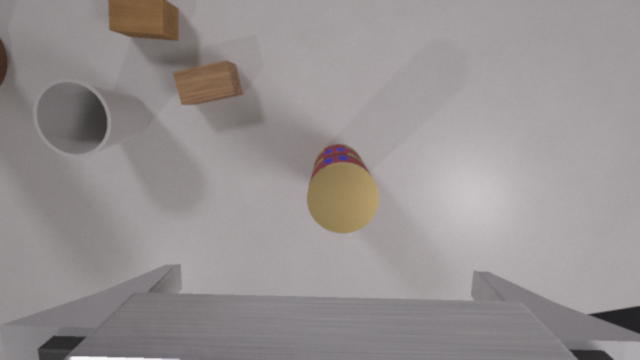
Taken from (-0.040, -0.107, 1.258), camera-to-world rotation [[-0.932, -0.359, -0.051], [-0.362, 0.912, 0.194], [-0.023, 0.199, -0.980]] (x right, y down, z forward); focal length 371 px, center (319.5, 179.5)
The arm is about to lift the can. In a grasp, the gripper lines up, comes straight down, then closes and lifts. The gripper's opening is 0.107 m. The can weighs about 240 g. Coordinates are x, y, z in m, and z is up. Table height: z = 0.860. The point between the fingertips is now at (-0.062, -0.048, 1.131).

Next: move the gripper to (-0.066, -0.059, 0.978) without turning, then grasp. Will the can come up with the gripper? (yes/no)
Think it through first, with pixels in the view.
Open fingertips: (267, 176) and (407, 178)
Their height above the table: 0.118 m
Way in: clear.
The fingers overlap it by 0.016 m from their tips.
Width at the pads: 0.049 m
Once gripped, the pads press on it about 20° from head-on.
Weight: about 240 g
Center of mass: (340, 180), 0.013 m horizontally from the middle of where it's gripped
The pads can hold that.
Answer: yes
